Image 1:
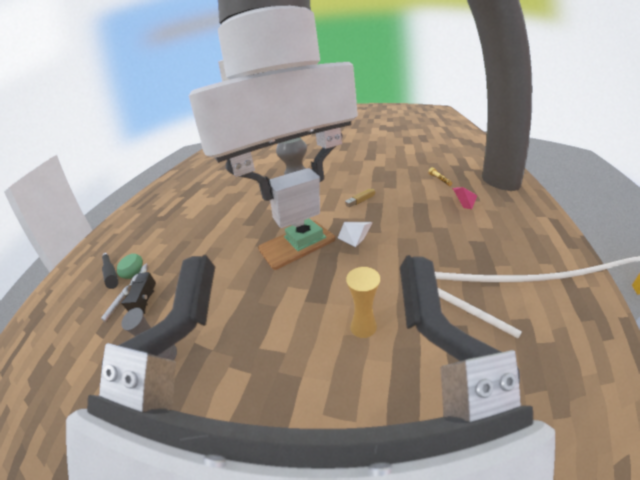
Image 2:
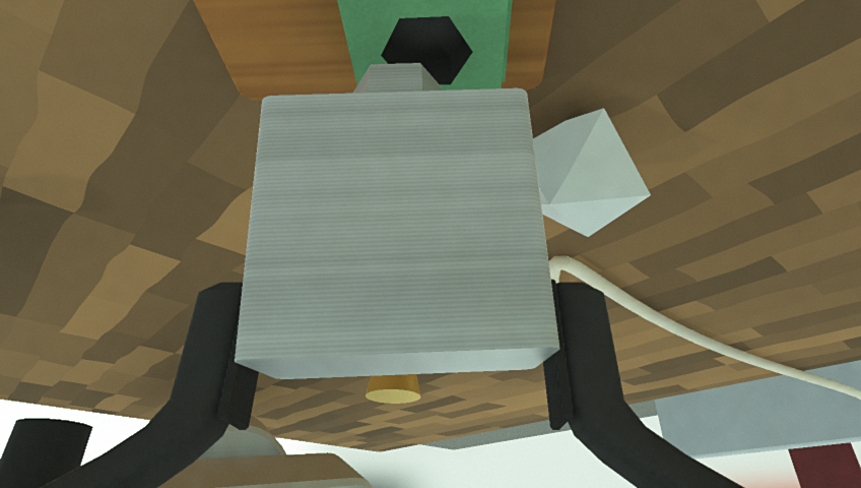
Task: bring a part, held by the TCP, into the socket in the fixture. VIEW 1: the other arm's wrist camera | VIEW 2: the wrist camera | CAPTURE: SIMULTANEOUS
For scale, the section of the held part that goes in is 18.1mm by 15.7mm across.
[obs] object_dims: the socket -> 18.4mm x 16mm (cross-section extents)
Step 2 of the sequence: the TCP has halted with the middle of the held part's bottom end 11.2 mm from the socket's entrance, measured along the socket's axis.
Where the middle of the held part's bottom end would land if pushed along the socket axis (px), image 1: (298, 230)
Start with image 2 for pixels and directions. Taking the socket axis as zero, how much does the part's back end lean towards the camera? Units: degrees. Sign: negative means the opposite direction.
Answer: -9
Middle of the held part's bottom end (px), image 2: (398, 91)
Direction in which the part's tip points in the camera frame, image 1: [0.00, 0.72, 0.69]
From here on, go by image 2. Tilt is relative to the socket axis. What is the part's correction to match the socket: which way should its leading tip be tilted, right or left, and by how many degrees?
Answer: Right, 3 degrees
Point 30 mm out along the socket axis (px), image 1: (298, 203)
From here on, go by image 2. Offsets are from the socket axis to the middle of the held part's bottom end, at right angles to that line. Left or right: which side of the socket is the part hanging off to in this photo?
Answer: left
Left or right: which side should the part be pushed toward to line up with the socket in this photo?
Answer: right
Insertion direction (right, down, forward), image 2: [0.00, -0.86, 0.51]
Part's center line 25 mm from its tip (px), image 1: (295, 201)
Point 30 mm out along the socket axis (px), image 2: (424, 171)
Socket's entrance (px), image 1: (303, 228)
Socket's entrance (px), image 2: (426, 53)
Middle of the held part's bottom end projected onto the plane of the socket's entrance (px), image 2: (400, 52)
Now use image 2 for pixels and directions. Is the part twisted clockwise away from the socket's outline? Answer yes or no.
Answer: Yes
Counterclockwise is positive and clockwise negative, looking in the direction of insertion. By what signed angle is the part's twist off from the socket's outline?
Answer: -3°
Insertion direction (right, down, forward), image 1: [0.12, 0.80, 0.60]
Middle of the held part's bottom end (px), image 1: (296, 221)
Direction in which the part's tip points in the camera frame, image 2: [-0.04, -0.93, 0.36]
